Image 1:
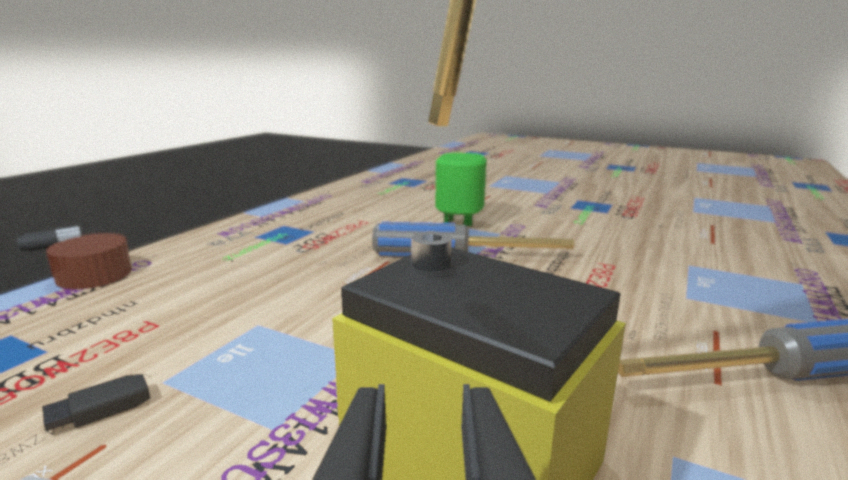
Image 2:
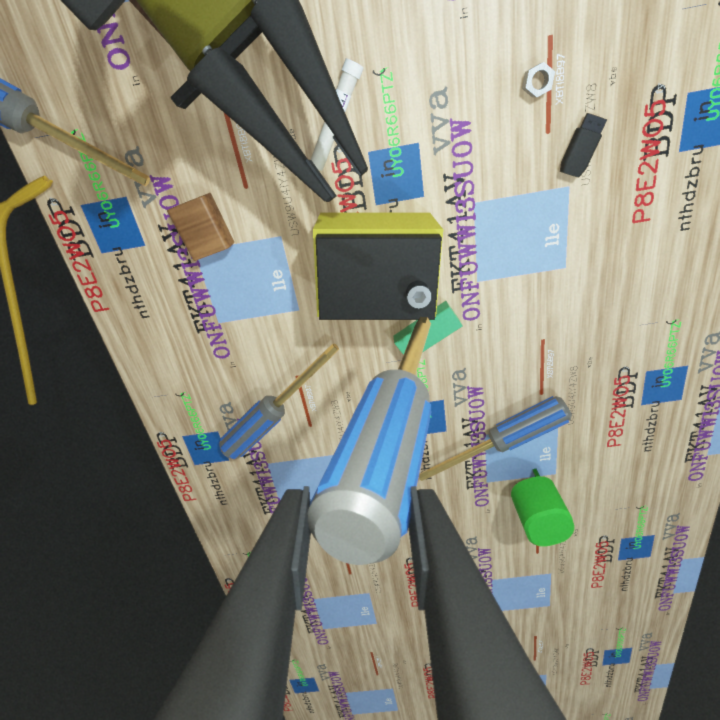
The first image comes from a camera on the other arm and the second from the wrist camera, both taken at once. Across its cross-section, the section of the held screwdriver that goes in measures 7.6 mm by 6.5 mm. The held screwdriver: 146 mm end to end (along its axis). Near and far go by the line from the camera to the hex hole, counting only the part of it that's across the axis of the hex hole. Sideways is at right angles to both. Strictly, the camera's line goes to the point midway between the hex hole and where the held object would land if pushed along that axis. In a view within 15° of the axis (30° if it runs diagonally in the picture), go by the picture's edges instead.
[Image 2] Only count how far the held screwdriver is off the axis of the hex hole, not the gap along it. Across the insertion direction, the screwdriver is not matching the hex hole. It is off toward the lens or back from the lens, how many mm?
Toward the lens, 1.4 mm.
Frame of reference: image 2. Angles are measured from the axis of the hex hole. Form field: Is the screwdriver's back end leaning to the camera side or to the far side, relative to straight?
The back end leans 7° to the camera side.
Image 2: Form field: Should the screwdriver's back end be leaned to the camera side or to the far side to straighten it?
The back end should be leaned 7° to the far side.
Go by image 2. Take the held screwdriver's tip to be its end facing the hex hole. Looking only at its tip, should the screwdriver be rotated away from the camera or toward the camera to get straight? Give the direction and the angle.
Toward the camera, 7°
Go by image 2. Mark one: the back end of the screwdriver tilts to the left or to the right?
left
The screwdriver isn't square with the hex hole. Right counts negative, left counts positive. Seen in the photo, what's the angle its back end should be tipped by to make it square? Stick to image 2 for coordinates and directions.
-13°
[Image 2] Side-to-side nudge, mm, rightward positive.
2.2 mm
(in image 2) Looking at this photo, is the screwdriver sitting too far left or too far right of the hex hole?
It's sitting too far left.
